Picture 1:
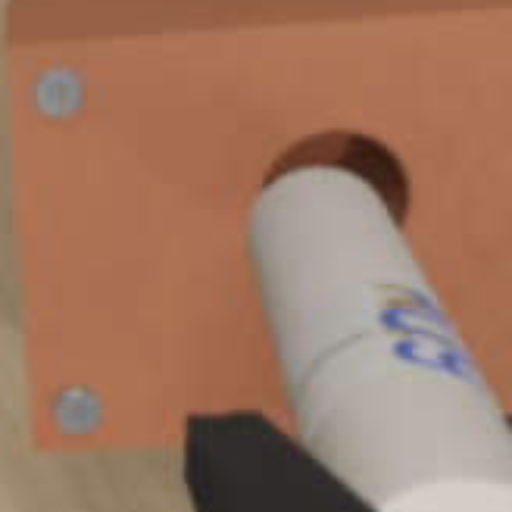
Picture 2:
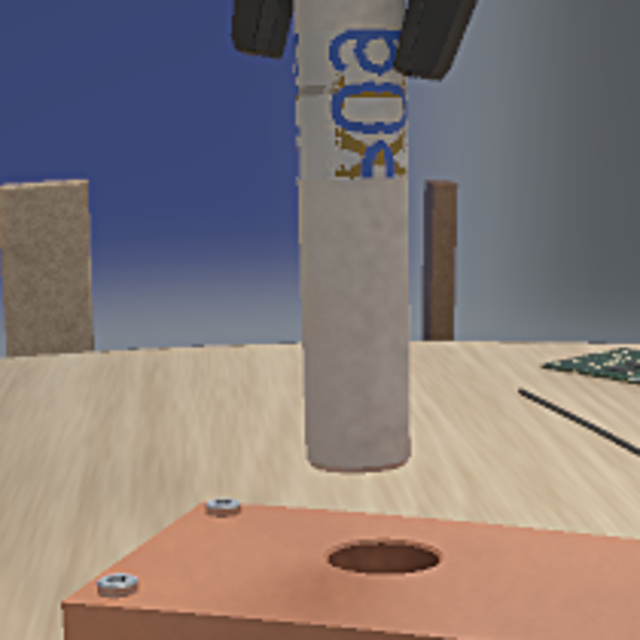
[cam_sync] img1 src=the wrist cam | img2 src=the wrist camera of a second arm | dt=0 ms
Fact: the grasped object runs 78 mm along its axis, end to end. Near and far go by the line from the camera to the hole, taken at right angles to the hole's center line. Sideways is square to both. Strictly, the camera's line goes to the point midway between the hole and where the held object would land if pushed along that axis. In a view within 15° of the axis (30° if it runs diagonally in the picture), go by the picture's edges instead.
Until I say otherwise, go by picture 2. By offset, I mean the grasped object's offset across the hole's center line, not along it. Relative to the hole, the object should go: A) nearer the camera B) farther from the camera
A

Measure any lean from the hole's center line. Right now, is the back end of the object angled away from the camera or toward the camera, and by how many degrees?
Away from the camera, 2 degrees

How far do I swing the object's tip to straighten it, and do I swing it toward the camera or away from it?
2°, away from the camera

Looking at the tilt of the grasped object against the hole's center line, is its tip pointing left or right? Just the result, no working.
Right

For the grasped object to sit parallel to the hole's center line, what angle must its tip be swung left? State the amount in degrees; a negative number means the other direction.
2

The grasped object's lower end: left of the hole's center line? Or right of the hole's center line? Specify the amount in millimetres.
Left, 4 mm

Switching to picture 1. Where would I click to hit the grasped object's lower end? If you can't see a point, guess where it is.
[316, 231]

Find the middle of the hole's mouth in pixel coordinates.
[335, 202]

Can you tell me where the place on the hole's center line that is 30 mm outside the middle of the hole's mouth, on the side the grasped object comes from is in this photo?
[387, 294]

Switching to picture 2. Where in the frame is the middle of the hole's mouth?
[383, 555]

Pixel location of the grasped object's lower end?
[358, 463]

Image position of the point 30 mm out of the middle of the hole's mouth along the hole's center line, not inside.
[386, 341]

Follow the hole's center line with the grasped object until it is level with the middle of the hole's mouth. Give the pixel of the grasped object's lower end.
[358, 551]

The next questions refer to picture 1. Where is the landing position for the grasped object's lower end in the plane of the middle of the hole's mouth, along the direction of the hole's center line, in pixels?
[298, 196]
